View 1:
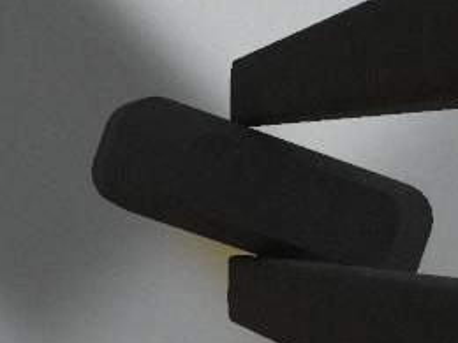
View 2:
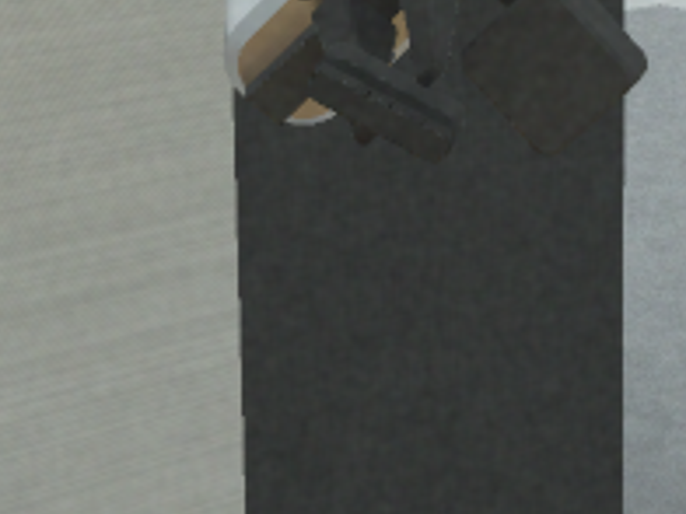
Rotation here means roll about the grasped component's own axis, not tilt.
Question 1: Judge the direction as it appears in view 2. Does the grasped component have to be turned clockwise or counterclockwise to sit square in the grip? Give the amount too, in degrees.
Clockwise, 18 degrees

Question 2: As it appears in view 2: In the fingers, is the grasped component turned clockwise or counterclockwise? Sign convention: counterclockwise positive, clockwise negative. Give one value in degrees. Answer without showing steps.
18

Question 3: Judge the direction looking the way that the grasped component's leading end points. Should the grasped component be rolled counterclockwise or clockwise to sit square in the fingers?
Counterclockwise

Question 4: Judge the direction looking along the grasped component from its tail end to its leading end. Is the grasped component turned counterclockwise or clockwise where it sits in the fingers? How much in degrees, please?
Clockwise, 18 degrees

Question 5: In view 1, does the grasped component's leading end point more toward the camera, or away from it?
Away

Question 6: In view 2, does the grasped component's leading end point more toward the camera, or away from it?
Toward
